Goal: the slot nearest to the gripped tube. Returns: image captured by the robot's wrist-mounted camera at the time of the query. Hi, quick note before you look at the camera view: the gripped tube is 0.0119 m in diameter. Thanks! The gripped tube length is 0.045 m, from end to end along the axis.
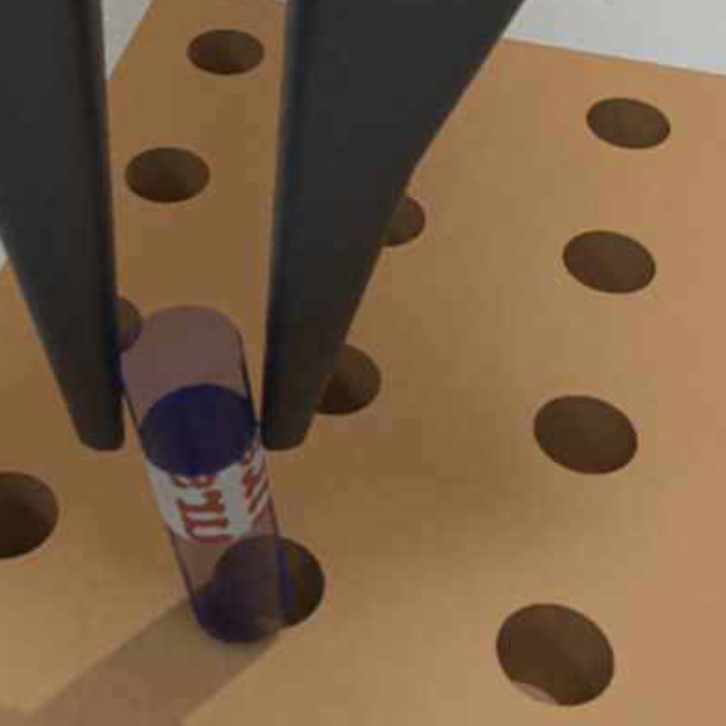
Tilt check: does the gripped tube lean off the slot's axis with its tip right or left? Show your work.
Tip at (243, 604)
30 mm back along its center line: (203, 452)
If it were straight, that would be at (253, 449)
The difference has a component of 49.7 px left
At about 9.92 px/mm, that's 49.7 / 9.92 = 5.0 mm
Its back end leans asin(5.0 / 30) = 10° that way, so its tip points right
=> Right

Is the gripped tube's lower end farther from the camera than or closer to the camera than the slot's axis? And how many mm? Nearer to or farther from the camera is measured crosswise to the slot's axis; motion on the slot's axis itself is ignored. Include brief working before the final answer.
Tip at (243, 604), slot at (268, 581)
Gap along the axis ≈ 1.0 mm
Pushed straight in, it lands at (242, 609)
Its miss has a component of 30.4 px closer to the camera
Scale that way ≈ 7.02 px/mm
Offset = 30.4 / 7.02 = 4.3 mm
=> 4.3 mm closer

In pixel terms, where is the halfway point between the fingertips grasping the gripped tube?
(191, 437)

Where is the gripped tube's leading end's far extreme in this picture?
(246, 567)

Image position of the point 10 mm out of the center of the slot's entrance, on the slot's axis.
(273, 535)

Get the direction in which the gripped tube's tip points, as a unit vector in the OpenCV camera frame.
[0.17, 0.60, 0.79]
